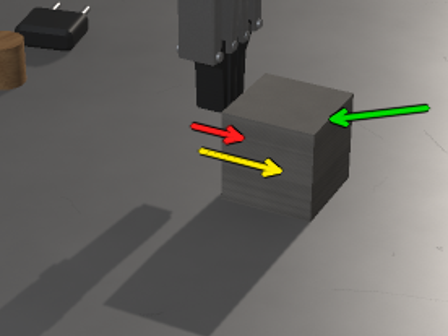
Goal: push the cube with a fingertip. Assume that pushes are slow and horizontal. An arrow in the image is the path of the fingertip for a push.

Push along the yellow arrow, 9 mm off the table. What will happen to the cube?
It slides along with almost no turn.
